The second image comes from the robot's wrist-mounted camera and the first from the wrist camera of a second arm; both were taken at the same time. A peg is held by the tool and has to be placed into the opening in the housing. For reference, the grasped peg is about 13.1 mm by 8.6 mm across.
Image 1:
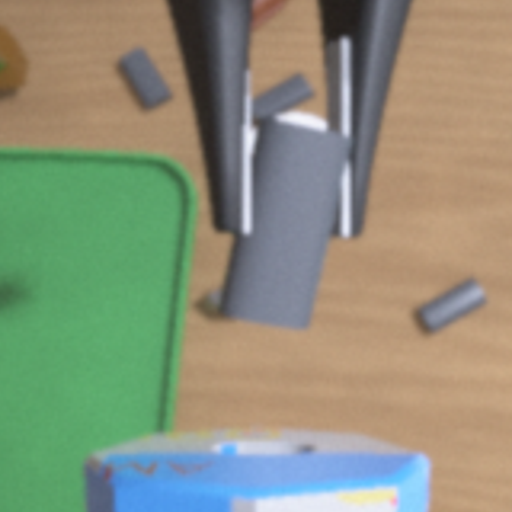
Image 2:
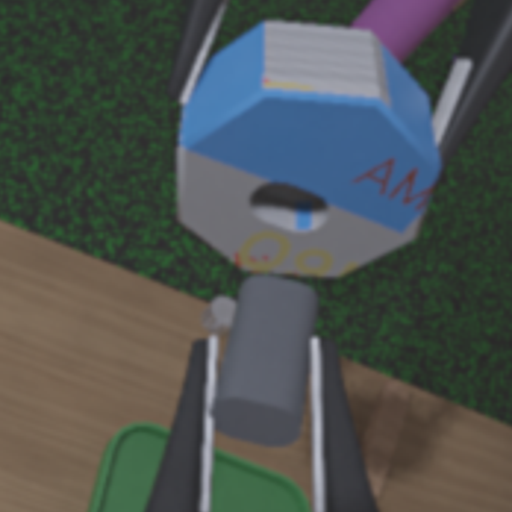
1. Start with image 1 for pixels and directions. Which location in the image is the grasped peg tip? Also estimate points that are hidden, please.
(263, 318)
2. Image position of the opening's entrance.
(264, 447)
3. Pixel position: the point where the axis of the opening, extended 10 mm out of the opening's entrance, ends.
(264, 375)
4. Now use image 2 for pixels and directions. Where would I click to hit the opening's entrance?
(289, 207)
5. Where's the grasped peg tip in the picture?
(279, 299)
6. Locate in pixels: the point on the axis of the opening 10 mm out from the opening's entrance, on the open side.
(289, 250)
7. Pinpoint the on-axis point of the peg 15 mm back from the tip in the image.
(267, 362)
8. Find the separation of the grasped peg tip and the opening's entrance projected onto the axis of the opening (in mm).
17.7
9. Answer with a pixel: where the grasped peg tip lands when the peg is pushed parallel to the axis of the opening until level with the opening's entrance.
(279, 220)
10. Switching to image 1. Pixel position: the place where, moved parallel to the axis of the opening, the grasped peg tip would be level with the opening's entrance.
(263, 443)
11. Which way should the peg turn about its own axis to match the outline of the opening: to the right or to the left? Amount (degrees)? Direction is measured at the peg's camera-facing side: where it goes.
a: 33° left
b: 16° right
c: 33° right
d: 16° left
d
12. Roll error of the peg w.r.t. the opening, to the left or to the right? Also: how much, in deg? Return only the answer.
16° right
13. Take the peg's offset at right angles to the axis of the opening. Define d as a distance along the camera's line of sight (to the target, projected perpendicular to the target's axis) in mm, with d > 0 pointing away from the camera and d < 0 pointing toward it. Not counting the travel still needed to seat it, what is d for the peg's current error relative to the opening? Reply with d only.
3.7
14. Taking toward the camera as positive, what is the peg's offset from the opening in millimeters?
-3.7 mm
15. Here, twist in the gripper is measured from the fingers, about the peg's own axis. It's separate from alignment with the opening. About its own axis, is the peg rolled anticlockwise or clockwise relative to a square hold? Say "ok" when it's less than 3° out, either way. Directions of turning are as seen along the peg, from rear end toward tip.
clockwise
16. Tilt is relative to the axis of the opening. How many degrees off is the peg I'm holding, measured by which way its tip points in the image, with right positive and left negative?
-12°
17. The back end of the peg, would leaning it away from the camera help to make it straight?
Yes
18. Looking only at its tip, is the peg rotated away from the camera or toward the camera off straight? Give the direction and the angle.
Away from the camera, 8°
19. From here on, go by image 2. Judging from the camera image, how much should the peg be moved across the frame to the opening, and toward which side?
1.7 mm toward the right
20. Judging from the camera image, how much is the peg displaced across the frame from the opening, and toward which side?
1.7 mm toward the left
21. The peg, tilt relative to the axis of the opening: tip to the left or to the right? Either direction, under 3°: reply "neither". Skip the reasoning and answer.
right
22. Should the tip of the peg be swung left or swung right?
It should be swung left.
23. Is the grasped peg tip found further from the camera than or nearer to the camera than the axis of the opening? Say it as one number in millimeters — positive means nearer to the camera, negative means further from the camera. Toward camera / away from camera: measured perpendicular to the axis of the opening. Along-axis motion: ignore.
-3.4
